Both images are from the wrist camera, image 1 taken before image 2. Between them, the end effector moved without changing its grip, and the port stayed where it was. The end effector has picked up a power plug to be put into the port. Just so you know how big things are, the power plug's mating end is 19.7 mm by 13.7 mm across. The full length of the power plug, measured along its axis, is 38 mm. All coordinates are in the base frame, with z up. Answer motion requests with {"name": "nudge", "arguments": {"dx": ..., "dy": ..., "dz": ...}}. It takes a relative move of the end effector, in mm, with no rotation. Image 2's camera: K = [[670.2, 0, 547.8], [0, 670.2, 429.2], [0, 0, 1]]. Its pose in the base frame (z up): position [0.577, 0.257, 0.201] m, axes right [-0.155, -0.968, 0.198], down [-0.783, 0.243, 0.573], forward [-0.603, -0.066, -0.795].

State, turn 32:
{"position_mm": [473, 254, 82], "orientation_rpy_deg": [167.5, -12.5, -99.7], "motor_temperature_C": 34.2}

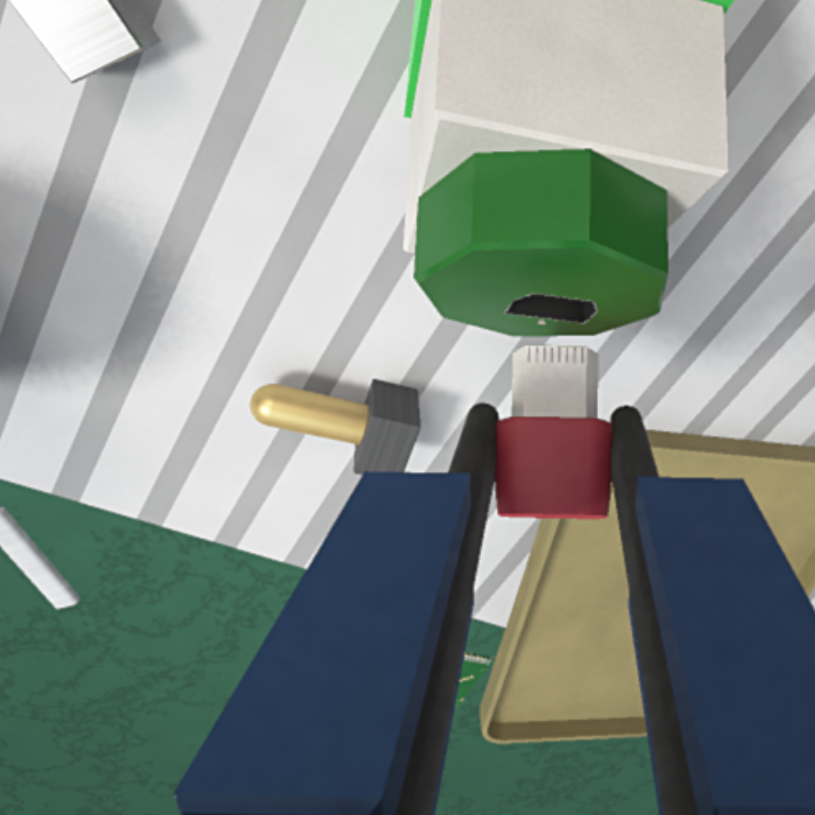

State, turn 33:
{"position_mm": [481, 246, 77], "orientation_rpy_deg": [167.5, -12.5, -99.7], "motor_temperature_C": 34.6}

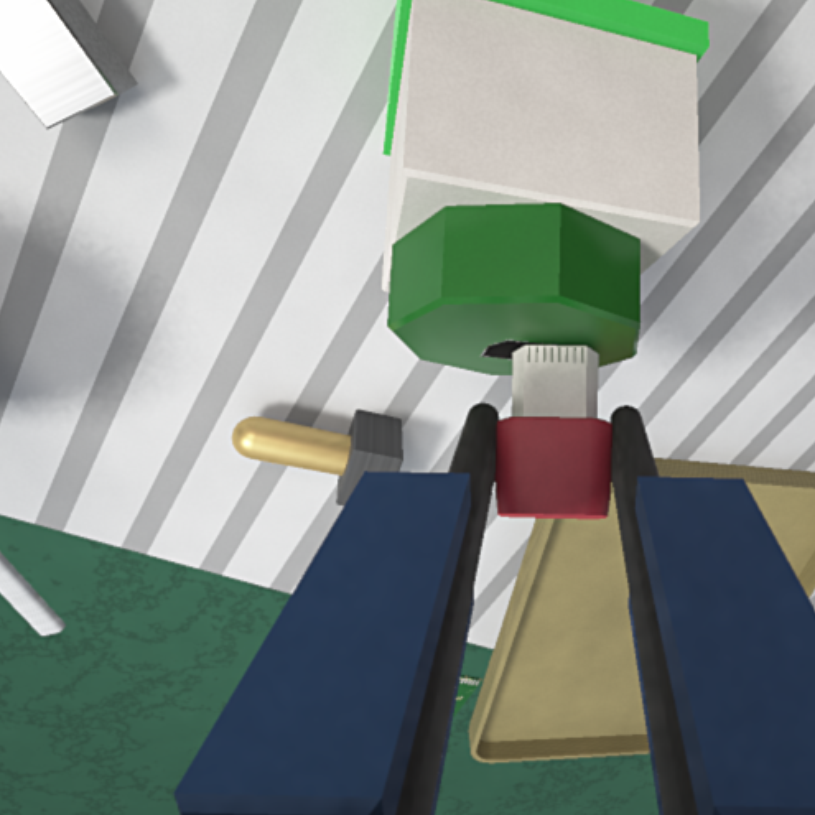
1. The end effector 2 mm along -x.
{"name": "nudge", "arguments": {"dx": -2, "dy": 0, "dz": 0}}

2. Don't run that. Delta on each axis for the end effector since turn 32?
[8, -8, -5]
